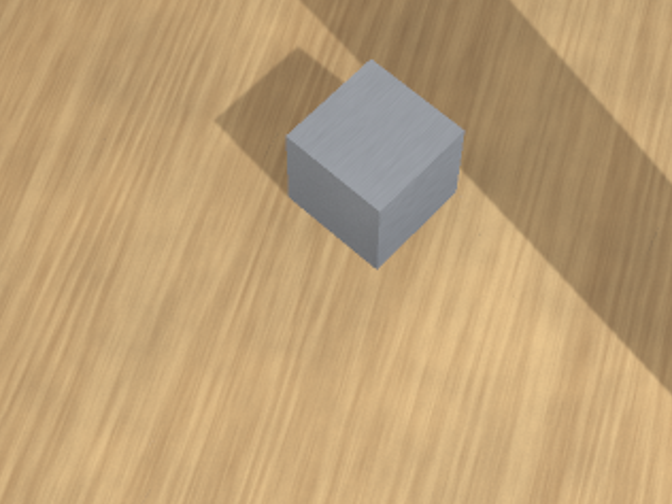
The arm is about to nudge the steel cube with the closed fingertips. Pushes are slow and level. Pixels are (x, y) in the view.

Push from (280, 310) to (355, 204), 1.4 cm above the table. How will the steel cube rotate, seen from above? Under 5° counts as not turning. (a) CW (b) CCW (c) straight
c
